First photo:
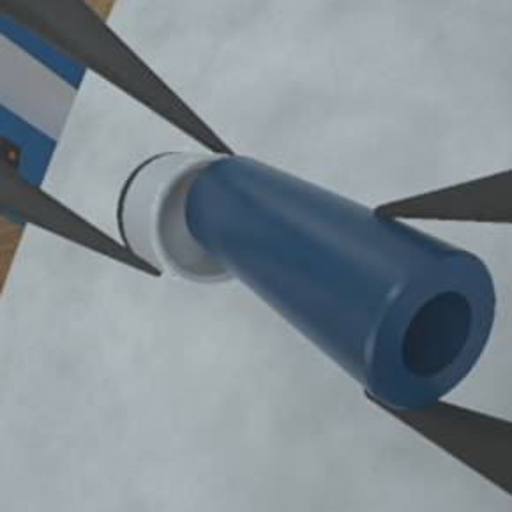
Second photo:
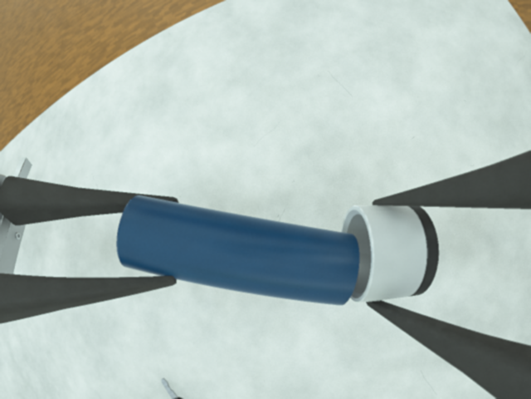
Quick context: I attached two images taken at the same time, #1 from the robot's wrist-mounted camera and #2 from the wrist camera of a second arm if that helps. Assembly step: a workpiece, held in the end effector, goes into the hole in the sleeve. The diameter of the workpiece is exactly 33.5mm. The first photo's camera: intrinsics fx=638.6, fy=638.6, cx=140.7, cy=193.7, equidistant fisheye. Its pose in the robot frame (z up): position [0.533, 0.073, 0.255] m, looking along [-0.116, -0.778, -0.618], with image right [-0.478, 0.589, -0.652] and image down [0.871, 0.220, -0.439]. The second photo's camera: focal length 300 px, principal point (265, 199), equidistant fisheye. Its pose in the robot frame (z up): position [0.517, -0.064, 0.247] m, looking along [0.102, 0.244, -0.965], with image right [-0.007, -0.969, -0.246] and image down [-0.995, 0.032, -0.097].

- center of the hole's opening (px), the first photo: (214, 222)
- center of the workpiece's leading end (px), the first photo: (233, 206)
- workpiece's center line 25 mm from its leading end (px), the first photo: (268, 228)
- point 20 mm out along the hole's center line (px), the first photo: (245, 230)
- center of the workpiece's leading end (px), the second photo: (344, 269)
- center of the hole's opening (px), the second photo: (353, 254)
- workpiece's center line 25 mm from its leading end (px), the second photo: (292, 261)
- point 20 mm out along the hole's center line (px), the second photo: (311, 255)
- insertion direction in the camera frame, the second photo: [1.00, 0.00, 0.06]
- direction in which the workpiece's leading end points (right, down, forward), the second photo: [0.98, 0.18, 0.05]
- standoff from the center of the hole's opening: 3.7 mm
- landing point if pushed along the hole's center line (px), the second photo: (352, 269)
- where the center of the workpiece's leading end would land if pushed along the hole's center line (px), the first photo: (227, 205)
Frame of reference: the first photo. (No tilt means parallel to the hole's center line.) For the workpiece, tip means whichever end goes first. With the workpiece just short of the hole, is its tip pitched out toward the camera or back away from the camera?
Back away from the camera
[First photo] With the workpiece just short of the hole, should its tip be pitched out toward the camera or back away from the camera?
Out toward the camera
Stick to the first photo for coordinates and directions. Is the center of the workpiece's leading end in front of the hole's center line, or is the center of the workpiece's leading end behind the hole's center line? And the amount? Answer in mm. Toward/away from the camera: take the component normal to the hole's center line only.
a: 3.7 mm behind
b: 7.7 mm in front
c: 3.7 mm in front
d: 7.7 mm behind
a
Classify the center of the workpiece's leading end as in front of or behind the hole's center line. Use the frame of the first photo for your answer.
behind
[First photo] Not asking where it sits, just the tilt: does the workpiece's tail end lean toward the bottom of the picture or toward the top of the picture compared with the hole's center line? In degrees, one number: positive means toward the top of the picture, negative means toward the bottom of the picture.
-10
